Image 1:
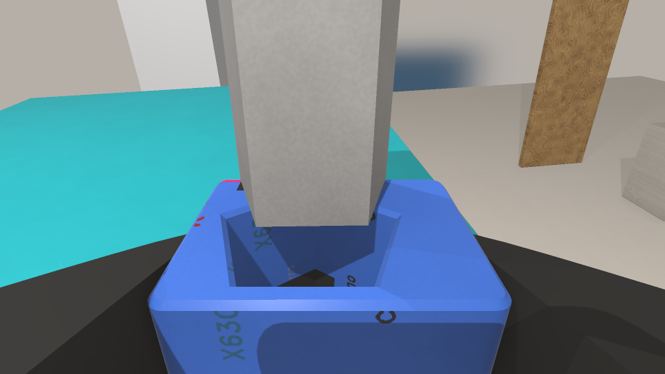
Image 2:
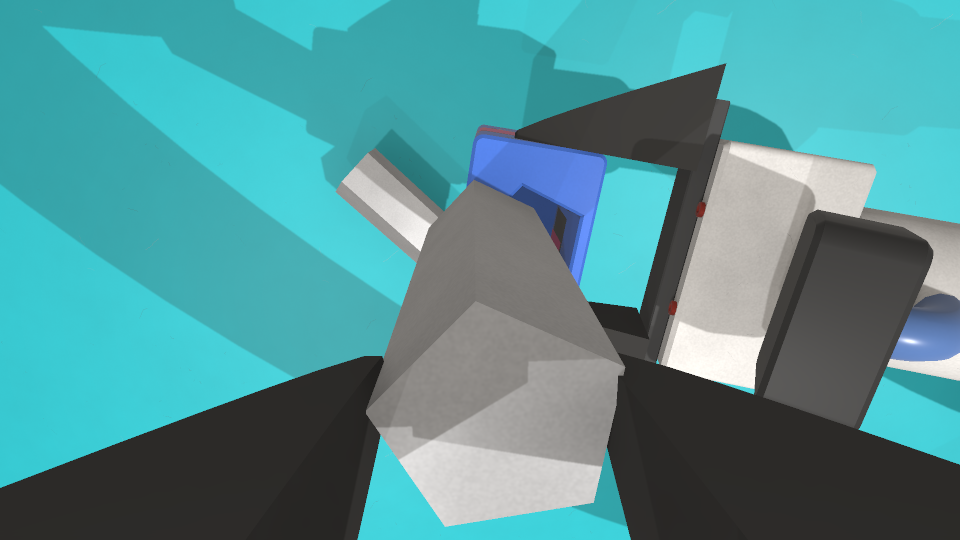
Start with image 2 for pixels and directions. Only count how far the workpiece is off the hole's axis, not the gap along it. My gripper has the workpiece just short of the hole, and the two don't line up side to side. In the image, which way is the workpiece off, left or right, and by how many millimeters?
Left, 15.7 mm

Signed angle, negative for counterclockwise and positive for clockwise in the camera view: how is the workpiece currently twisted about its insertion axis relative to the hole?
-2°

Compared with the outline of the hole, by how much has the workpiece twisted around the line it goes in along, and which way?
Anticlockwise, 2°.

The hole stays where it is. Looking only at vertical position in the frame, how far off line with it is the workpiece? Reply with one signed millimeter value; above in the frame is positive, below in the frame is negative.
+2.6 mm

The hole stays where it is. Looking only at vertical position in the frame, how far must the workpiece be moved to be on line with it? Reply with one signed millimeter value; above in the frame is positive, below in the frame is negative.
-2.6 mm
